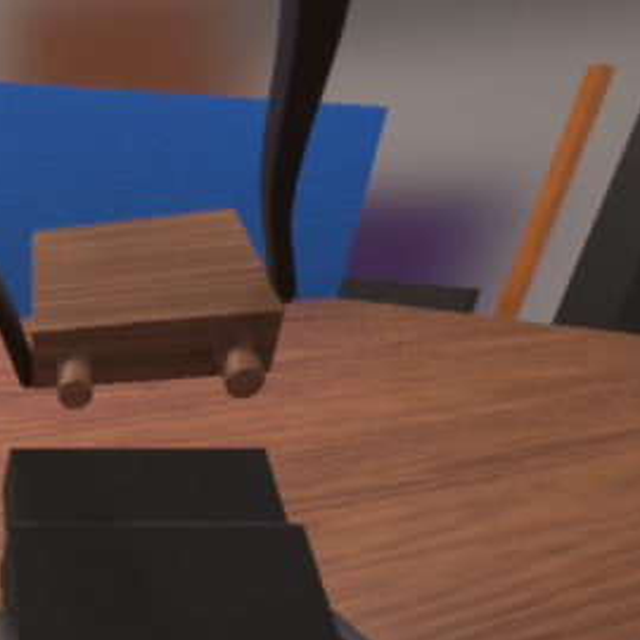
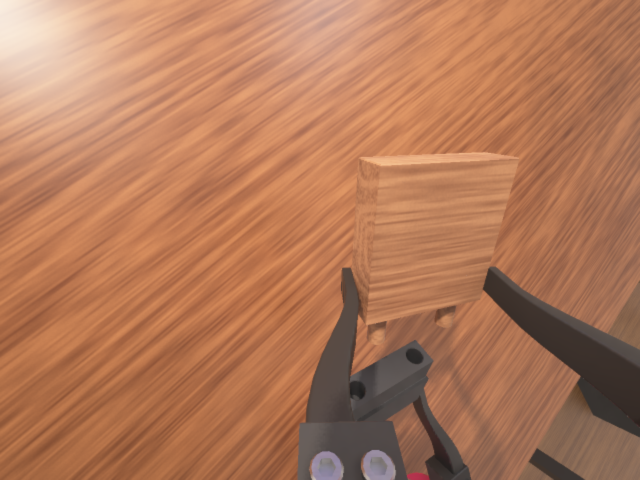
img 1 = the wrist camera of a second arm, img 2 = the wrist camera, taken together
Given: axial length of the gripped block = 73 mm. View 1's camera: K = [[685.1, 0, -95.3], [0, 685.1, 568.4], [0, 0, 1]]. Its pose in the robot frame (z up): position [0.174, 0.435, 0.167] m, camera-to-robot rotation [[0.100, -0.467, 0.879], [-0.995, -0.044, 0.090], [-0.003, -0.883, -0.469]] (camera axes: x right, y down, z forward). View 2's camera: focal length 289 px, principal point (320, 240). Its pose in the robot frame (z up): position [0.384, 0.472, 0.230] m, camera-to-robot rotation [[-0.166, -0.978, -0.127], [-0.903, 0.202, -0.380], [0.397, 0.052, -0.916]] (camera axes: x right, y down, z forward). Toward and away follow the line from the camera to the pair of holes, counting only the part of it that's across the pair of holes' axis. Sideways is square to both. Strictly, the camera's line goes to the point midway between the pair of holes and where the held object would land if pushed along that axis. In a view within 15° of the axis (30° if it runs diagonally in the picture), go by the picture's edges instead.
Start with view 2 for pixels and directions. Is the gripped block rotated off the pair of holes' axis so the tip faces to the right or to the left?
right
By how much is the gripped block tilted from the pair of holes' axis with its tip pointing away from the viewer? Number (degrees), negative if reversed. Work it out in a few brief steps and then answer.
Tip at (410, 331)
50 mm back along its center line: (428, 222)
If it were straight, that would be at (443, 244)
The difference has a component of 21.0 px away from the viewer
At about 1.71 px/mm, that's 21.0 / 1.71 = 12.3 mm
Its back end leans asin(12.3 / 50) = 14° that way, so its tip points toward the viewer
So: -14
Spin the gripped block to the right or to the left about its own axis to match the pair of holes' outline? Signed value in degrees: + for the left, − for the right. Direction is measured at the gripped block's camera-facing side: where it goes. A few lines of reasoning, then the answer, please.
Across its tip, its midline runs from (367, 341) to (449, 321)
Matched to the pair of holes, that would run from (372, 347) to (443, 316)
So it's rolled about 10° to the left
So: -10
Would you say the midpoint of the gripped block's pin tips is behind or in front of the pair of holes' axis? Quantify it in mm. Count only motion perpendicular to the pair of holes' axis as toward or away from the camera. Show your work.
View 2: tip at (410, 331), pair of holes at (386, 371)
View 1: tip at (158, 390), pair of holes at (127, 468)
Let g be the gap along the axis, d the offset away from view 2's camera, and s the offset to the right in view 2
s ≈ 3.4 mm
In view 2 it looks 19.5 mm out along the axis: 0.47 g + 0.88 d - 0.02 s = 19.5
In view 1 it looks 14.5 mm out along the axis: 0.82 g - 0.46 d + 0.33 s = 14.5
Solving: g = 22.2 mm, d = 10.4 mm
So: 10.4 mm behind
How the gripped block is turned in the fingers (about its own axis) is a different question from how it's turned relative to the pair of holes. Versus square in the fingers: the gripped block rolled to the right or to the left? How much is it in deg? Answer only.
16° right
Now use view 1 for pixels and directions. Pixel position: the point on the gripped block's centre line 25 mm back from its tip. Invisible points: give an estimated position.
(146, 331)
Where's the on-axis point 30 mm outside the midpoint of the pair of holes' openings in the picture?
(106, 352)
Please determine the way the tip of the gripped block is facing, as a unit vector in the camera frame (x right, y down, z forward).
[-0.13, 0.73, -0.67]
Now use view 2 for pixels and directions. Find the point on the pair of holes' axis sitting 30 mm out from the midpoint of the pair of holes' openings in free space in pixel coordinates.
(398, 336)
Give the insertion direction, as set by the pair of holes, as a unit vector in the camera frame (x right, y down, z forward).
[-0.01, 0.76, 0.65]
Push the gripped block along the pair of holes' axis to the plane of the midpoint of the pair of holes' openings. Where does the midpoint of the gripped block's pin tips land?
(400, 356)
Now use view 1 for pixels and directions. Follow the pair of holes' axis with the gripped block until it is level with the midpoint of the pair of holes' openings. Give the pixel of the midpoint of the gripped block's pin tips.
(178, 476)
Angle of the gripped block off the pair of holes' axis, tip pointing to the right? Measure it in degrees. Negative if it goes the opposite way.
-1
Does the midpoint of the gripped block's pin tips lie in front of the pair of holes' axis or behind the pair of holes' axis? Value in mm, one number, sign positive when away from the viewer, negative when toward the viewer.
6.9
